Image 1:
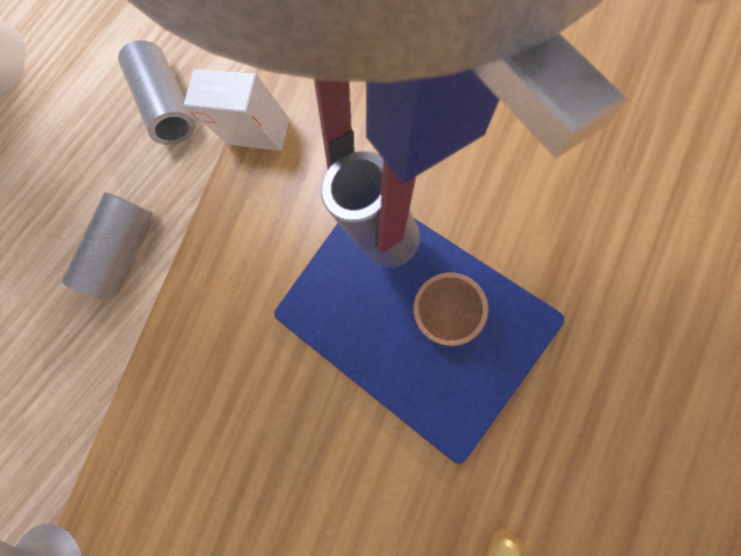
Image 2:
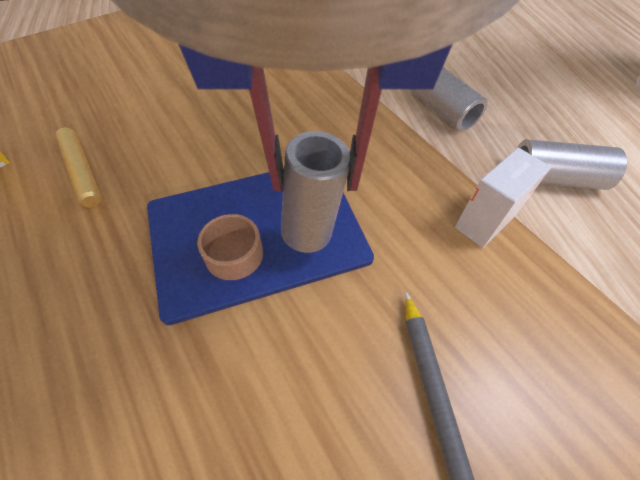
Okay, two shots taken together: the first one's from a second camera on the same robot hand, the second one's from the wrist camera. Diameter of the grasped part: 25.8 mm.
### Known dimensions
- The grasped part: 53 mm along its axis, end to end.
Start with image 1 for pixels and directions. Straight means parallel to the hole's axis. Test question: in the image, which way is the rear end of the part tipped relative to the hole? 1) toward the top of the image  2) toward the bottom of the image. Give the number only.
1
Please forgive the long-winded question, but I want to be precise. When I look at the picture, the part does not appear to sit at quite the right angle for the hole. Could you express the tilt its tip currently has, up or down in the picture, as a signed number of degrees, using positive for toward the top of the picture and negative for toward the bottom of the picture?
-6°
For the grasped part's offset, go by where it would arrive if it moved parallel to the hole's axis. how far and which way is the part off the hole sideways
25 mm left
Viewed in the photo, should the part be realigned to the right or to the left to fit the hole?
Right
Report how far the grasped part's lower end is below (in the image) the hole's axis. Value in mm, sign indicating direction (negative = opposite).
-31
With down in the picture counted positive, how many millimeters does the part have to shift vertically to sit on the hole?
31 mm
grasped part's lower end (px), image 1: (391, 239)
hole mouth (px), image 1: (450, 308)
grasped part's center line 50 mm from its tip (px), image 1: (359, 189)
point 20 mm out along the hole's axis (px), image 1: (448, 303)
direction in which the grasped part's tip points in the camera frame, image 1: [0.27, 0.25, 0.93]
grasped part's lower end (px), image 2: (306, 230)
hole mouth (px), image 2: (228, 238)
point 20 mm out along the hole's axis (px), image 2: (220, 214)
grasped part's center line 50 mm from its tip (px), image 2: (317, 159)
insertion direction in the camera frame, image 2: [0.00, 0.55, 0.84]
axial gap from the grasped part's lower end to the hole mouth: 3 mm
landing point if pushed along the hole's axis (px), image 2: (306, 234)
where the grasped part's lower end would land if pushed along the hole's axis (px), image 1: (392, 241)
